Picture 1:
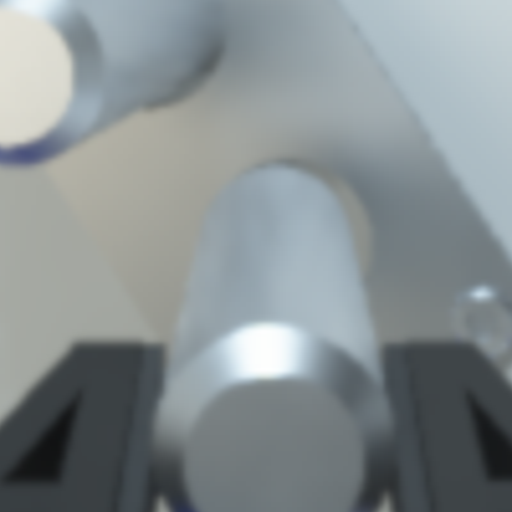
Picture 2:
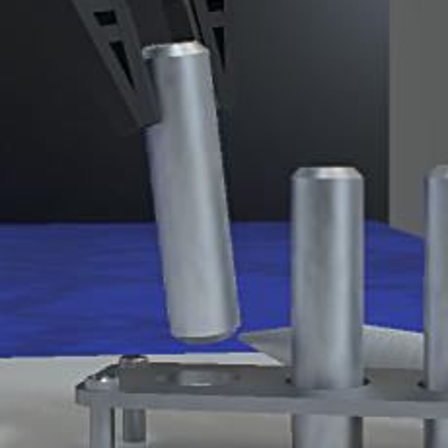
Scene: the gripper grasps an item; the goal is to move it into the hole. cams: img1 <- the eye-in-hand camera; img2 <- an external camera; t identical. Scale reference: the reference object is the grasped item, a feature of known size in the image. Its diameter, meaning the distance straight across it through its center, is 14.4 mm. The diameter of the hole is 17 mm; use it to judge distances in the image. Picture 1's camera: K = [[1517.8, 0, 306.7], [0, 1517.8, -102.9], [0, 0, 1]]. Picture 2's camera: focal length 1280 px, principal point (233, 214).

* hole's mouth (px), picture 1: (288, 242)
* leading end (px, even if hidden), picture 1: (275, 237)
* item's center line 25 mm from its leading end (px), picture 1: (274, 306)
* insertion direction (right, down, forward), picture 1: [0.14, 0.00, 0.99]
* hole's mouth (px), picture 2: (198, 377)
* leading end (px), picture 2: (206, 336)
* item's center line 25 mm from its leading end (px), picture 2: (191, 216)
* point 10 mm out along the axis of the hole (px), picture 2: (198, 329)
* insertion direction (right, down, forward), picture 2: [0.01, 1.00, 0.05]
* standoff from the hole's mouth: 8.7 mm
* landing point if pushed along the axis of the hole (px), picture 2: (206, 379)
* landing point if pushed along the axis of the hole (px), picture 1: (289, 218)
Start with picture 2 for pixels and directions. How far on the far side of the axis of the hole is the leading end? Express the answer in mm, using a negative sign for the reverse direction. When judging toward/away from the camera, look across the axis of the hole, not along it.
-1.8
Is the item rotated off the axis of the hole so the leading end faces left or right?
right
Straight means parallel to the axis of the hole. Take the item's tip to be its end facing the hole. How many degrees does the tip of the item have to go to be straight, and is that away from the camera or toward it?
7°, toward the camera
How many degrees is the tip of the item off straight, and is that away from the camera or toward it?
7°, away from the camera
